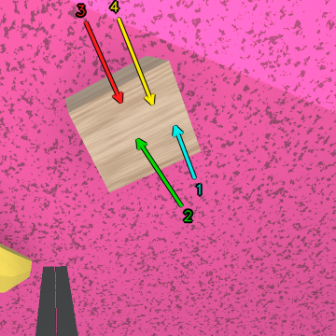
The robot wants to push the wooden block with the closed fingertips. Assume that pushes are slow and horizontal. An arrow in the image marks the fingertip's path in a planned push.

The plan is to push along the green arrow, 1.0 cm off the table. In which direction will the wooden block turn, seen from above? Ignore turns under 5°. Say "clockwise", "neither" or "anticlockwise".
neither
